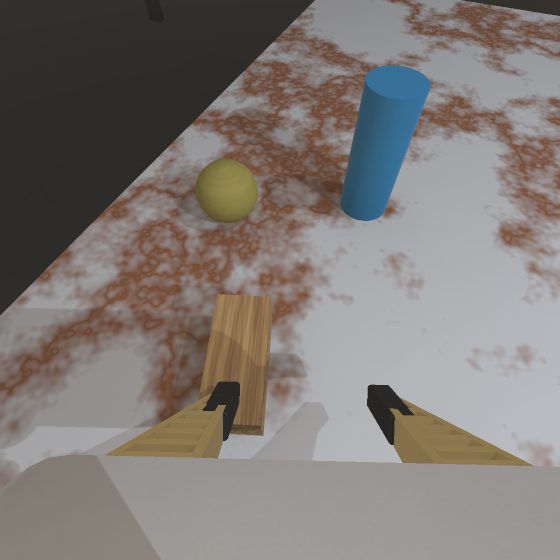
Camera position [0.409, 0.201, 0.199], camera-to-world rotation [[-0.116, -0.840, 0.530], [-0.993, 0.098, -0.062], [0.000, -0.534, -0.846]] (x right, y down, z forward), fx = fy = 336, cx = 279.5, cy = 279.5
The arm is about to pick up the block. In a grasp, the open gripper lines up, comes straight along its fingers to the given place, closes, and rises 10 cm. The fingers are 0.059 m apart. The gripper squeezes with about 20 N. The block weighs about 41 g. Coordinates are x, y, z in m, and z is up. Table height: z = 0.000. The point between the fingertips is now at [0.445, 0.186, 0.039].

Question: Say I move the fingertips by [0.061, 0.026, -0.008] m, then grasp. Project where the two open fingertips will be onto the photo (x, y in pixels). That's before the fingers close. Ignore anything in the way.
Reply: [190, 294] and [293, 296]

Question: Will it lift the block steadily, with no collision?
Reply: Yes
